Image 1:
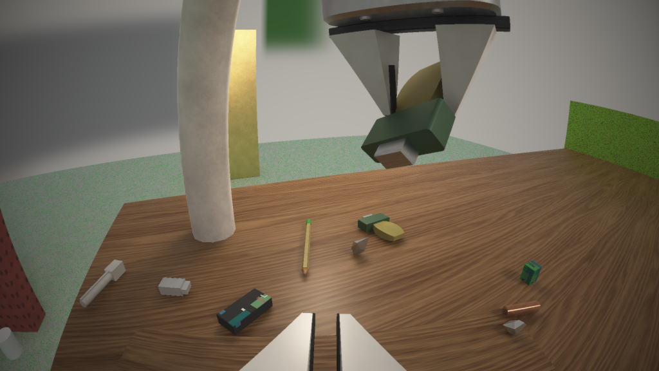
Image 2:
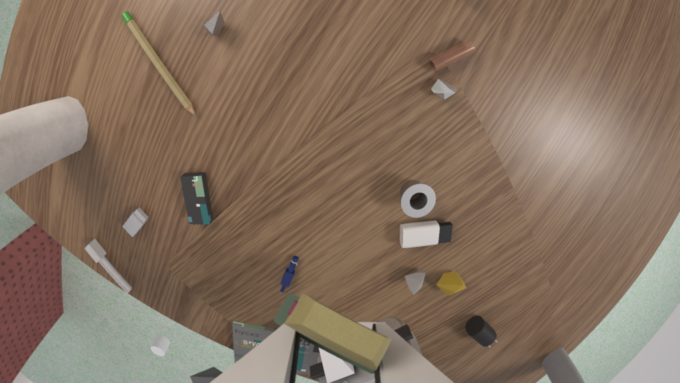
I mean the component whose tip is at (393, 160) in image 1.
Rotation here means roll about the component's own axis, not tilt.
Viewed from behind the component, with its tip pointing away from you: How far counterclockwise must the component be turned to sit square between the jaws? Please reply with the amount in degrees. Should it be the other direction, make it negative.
+27

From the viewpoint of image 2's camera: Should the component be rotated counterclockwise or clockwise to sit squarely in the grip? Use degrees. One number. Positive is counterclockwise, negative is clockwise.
+27

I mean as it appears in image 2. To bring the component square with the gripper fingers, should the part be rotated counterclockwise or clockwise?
counterclockwise

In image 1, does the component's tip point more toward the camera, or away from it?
toward

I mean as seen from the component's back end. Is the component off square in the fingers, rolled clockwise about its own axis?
yes
